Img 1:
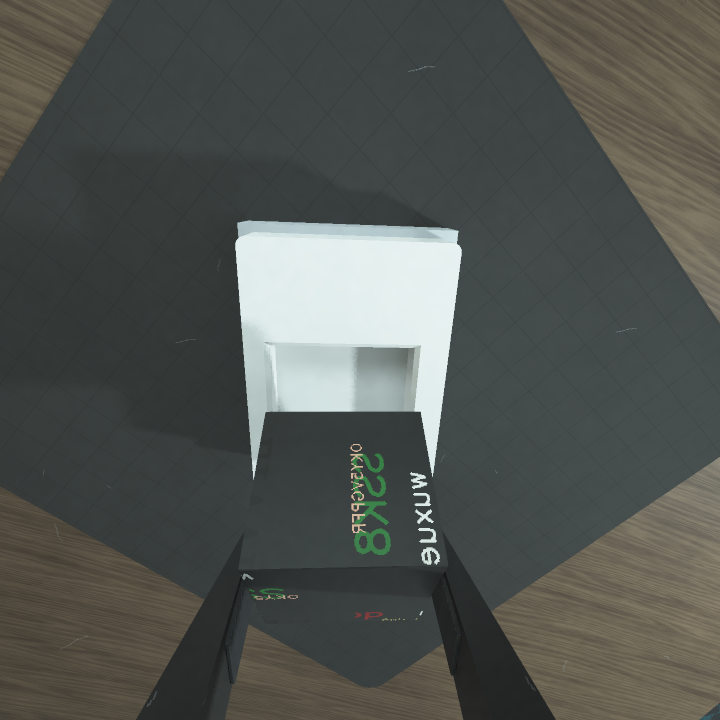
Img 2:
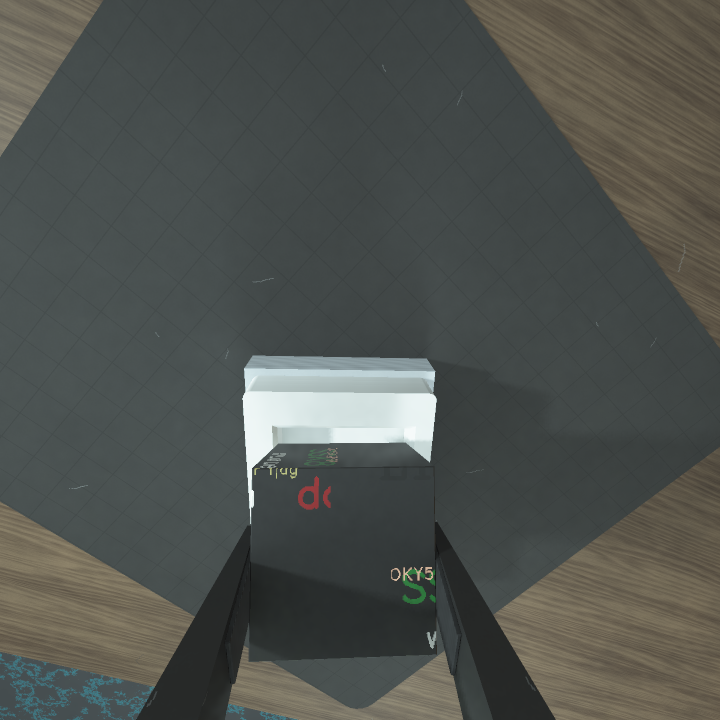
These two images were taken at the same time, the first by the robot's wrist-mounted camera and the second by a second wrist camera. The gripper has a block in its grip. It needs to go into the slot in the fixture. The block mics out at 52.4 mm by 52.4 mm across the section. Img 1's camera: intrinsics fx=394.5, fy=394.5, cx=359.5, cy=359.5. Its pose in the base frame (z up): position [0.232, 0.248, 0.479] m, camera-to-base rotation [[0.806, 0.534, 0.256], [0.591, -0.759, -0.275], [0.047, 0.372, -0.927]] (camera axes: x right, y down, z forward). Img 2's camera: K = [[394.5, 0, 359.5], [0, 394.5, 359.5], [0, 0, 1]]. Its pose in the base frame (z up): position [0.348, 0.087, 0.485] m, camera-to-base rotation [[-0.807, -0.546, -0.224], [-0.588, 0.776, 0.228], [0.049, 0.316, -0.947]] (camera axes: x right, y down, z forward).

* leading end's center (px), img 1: [343, 453]
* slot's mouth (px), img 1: [341, 412]
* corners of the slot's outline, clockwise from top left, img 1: [268, 346], [415, 349], [404, 469], [275, 469]
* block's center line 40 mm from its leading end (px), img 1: [343, 564]
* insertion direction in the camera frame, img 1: [-0.05, -0.37, 0.93]
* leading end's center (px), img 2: [342, 508]
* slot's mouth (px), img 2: [343, 486]
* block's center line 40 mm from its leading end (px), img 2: [343, 548]
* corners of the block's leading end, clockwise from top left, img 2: [278, 443], [405, 442], [406, 572], [276, 576]
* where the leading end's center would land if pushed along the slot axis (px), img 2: [342, 476]
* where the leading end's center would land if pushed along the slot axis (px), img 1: [342, 424]
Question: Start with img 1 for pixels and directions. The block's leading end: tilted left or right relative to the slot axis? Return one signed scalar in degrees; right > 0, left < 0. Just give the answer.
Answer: 0
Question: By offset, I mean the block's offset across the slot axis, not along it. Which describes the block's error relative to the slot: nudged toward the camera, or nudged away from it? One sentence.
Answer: It's nudged away from the camera.
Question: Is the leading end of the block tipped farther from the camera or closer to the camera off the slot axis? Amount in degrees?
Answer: closer, 22 degrees
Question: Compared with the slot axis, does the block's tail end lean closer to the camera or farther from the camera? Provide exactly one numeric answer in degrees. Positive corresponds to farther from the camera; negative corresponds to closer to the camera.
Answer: 22
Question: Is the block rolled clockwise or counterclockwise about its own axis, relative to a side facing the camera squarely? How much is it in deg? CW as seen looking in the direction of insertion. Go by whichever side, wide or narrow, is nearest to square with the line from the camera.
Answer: clockwise, 1 degree
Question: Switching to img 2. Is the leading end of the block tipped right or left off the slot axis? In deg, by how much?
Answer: 0 degrees
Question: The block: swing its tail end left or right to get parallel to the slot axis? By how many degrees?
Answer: 0 degrees
